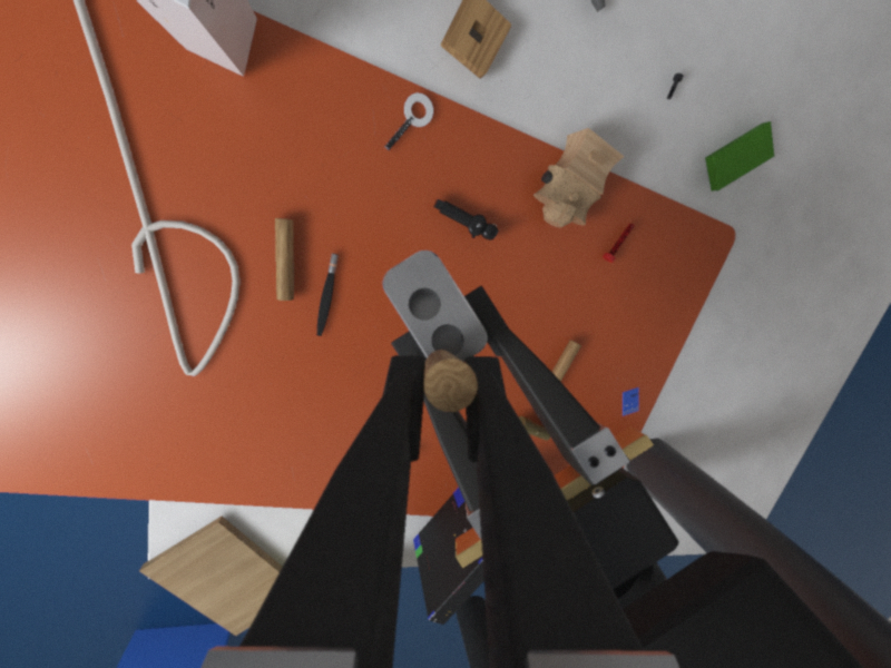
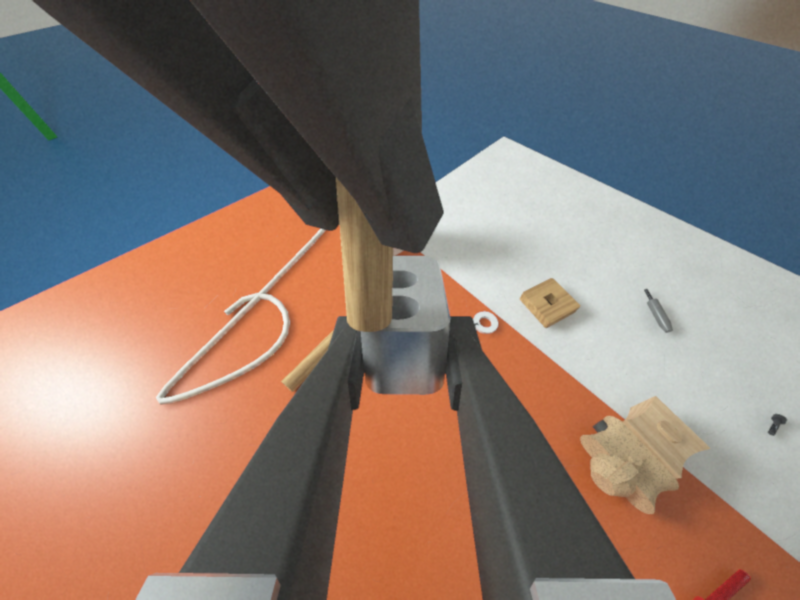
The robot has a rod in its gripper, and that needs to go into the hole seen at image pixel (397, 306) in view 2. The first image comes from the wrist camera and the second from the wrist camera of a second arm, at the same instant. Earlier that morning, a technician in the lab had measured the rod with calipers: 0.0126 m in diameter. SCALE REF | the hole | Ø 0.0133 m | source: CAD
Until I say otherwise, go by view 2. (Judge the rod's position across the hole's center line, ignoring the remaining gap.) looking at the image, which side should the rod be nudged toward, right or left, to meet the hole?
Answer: right

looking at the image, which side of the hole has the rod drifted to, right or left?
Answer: left

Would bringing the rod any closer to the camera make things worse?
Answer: Yes

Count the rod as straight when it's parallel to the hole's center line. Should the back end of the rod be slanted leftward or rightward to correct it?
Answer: It should be slanted leftward.

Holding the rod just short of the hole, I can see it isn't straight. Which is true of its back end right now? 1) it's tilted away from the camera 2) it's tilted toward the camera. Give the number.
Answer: 2
